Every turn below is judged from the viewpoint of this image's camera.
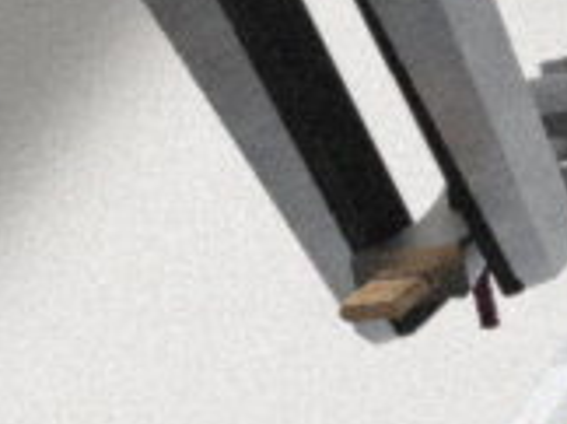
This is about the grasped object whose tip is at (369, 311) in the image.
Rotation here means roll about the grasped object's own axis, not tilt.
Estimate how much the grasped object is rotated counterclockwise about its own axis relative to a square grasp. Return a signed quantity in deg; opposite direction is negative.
-15
